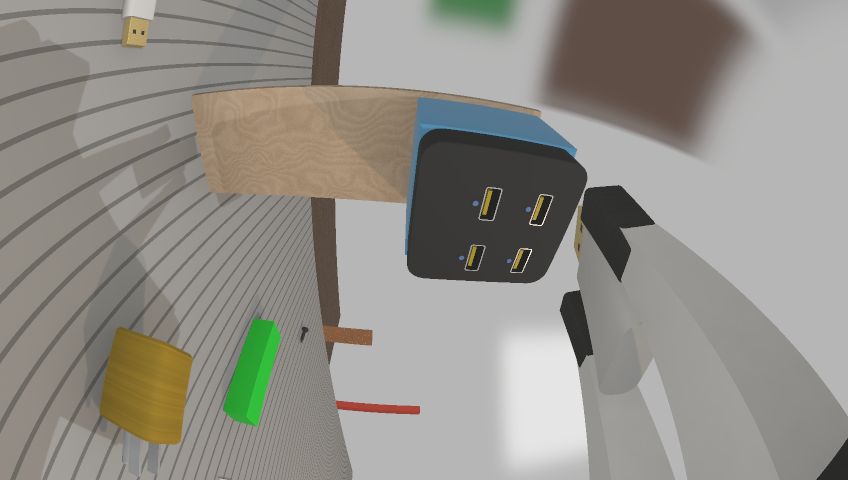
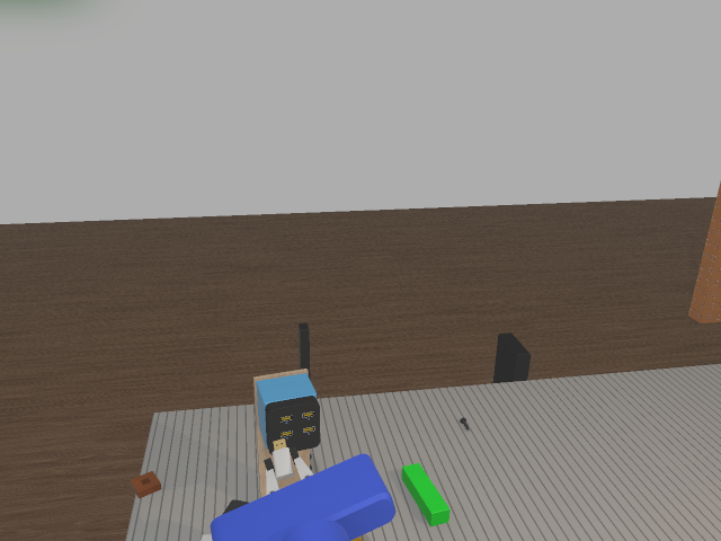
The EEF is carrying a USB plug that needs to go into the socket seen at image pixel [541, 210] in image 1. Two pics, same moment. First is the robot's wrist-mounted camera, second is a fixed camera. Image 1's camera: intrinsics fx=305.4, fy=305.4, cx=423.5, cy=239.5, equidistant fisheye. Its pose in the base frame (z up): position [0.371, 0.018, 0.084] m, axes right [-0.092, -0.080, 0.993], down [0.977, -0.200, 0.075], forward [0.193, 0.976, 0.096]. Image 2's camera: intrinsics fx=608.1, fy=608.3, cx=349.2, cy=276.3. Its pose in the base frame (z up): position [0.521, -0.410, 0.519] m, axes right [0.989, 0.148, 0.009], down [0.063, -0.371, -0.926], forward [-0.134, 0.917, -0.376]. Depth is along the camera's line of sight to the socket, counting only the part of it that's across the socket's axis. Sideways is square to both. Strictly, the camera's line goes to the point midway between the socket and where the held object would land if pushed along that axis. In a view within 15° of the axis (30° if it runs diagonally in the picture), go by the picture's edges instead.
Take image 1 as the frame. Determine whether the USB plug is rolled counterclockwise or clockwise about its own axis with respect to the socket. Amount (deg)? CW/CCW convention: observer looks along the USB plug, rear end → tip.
15° counterclockwise
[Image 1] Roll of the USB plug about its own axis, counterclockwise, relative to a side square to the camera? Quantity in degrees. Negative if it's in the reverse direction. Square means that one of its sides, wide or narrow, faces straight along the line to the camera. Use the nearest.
-28
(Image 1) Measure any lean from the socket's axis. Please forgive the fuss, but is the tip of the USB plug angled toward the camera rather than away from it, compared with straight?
No
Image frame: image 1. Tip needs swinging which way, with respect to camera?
Toward the camera.
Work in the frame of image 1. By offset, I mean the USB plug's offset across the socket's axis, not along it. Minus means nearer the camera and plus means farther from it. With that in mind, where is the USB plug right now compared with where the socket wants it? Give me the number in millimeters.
-12.2 mm
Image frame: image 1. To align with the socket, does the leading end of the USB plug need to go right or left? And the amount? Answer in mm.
8.4 mm left
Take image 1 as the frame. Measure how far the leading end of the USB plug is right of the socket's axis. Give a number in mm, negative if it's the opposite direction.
8.4
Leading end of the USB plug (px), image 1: (584, 226)
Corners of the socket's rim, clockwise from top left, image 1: (540, 194), (552, 196), (541, 225), (529, 223)
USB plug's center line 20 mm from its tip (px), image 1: (602, 273)
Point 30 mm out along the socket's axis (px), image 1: (573, 268)
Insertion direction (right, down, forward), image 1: [-0.03, -0.62, 0.78]
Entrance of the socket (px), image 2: (286, 418)
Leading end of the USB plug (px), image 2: (279, 440)
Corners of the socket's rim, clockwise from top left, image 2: (280, 417), (292, 415), (292, 419), (280, 421)
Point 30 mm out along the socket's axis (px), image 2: (293, 435)
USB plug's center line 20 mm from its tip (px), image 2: (281, 457)
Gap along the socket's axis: 30.0 mm
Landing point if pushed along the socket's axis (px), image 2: (273, 424)
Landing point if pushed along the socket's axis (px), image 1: (544, 173)
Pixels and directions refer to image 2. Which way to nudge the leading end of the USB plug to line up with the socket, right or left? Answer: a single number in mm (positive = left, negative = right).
-14.8
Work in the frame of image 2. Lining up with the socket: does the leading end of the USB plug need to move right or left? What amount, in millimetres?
14.8 mm right
